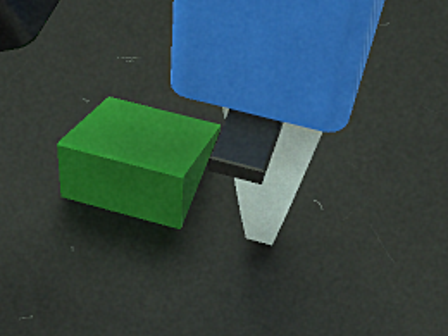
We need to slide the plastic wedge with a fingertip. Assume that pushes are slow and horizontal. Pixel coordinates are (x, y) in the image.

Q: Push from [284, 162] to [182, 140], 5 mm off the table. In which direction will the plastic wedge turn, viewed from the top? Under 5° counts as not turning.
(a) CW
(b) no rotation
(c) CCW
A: c
